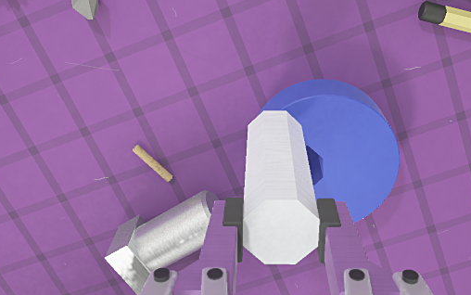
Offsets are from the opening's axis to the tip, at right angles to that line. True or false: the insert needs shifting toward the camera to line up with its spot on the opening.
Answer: False

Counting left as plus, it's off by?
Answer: 10.3 mm
